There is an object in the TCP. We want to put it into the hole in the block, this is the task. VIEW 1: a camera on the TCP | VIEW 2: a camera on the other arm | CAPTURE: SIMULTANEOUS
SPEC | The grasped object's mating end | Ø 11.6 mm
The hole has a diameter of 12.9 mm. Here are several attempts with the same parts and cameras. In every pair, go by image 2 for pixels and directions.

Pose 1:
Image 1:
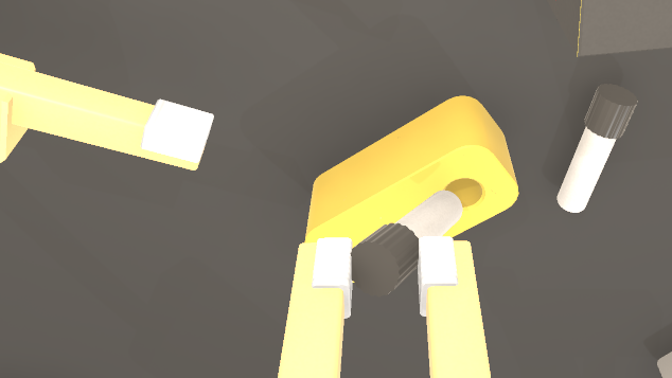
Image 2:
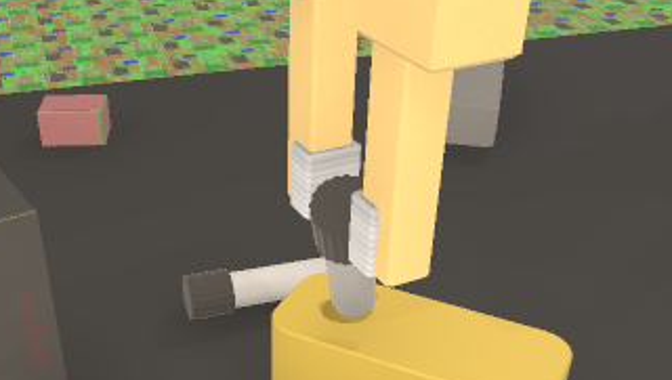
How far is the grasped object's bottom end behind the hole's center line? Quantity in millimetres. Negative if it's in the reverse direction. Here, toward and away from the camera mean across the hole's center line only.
-6.2
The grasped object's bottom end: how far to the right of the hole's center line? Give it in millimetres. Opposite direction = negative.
2.1
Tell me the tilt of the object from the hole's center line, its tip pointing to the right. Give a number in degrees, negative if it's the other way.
4
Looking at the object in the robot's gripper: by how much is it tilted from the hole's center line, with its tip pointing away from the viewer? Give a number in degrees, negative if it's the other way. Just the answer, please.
34
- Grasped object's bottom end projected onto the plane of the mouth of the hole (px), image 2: (352, 321)
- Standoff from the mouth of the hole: 7.3 mm

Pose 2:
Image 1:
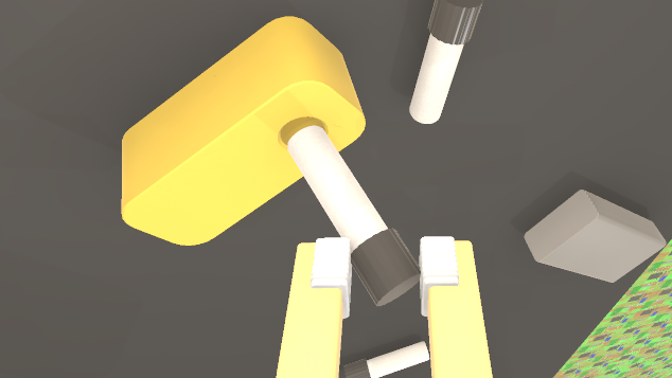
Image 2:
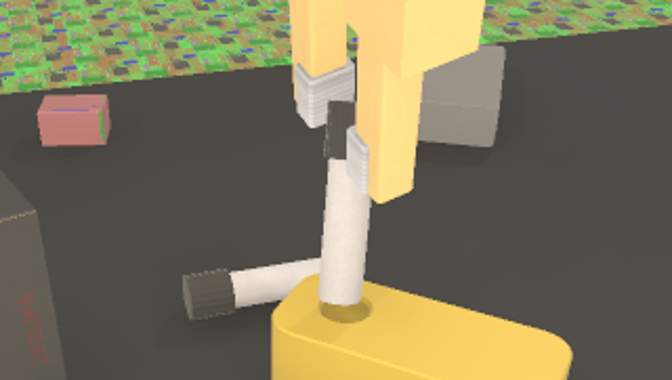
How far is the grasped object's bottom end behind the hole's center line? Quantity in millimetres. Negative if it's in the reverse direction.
-1.2
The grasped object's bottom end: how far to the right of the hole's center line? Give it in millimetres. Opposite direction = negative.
-1.7
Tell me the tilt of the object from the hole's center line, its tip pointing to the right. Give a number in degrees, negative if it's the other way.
-2
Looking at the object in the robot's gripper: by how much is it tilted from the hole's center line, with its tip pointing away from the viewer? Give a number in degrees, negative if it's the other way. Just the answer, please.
-21
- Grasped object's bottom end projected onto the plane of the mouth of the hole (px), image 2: (338, 309)
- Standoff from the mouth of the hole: 3.0 mm

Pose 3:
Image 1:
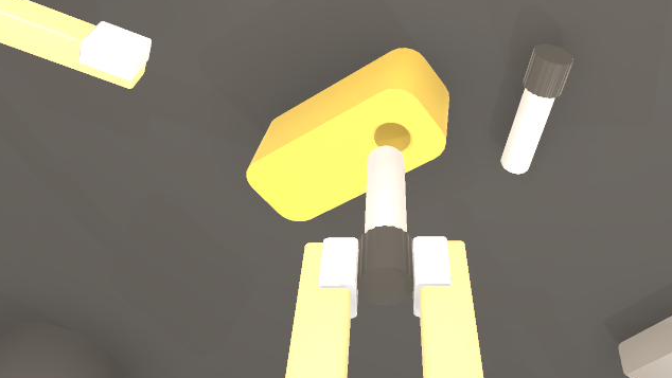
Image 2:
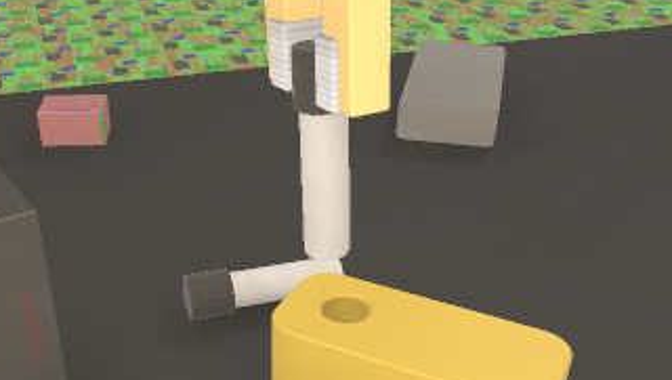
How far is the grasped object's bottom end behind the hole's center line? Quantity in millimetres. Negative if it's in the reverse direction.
-2.9
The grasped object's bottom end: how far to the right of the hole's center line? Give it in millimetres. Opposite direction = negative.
-5.5
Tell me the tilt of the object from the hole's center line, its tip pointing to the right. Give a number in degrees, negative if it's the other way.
4
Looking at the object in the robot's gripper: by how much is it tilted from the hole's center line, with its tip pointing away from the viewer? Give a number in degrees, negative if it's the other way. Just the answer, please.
-6
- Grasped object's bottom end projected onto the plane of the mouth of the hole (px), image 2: (324, 312)
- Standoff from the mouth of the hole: 19.1 mm

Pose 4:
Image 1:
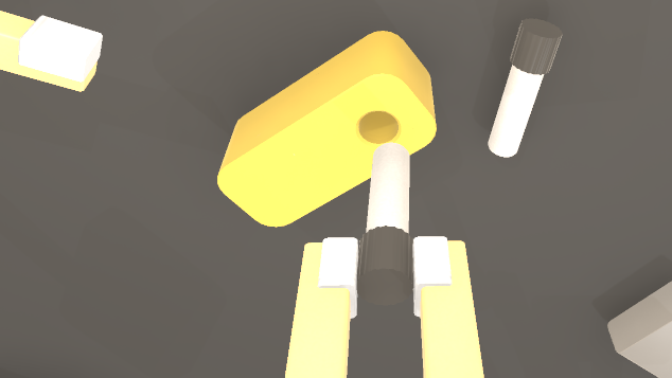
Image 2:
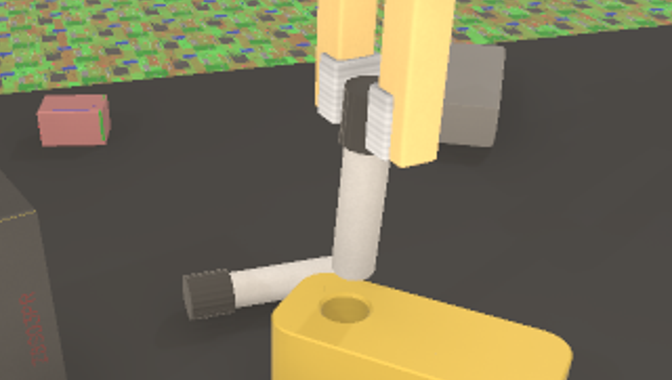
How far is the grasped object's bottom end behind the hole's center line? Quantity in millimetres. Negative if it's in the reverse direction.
5.7
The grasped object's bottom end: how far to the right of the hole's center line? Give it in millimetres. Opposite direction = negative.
1.3
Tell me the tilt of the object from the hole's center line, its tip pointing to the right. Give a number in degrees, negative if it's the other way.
-3
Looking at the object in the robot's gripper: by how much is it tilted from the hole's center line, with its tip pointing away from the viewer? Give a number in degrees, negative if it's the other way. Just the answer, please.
1
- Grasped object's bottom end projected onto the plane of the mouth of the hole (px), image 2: (350, 295)
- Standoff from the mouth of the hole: 8.4 mm

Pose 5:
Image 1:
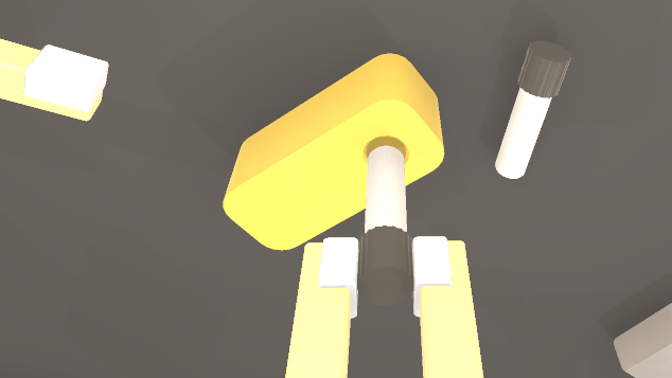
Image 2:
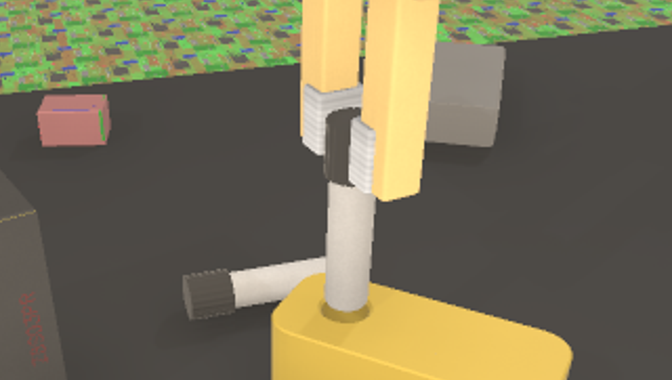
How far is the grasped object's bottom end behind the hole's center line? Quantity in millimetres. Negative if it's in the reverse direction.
0.0
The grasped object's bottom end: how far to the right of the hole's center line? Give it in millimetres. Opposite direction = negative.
0.0
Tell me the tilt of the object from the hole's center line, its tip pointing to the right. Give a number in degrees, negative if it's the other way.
0
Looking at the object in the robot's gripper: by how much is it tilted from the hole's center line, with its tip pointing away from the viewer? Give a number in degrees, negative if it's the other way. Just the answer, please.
0
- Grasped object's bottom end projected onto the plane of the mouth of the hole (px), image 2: (345, 307)
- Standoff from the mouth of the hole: 2.3 mm
